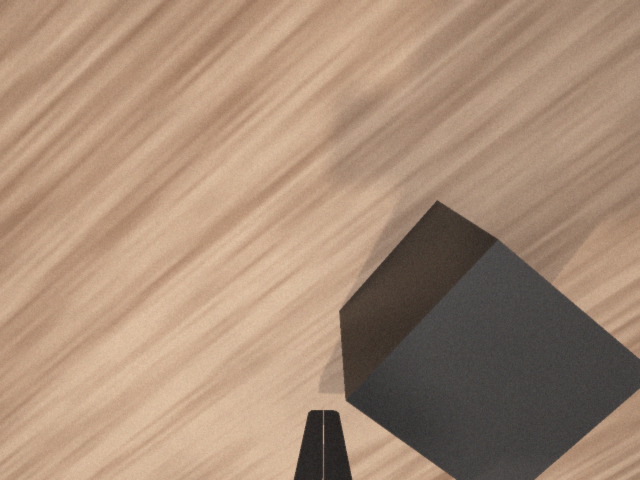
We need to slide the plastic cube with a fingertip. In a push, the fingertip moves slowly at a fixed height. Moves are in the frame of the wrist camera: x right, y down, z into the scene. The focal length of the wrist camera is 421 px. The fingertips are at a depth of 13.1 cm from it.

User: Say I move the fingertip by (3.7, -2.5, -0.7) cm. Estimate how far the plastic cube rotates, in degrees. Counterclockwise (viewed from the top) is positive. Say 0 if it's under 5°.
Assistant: 23
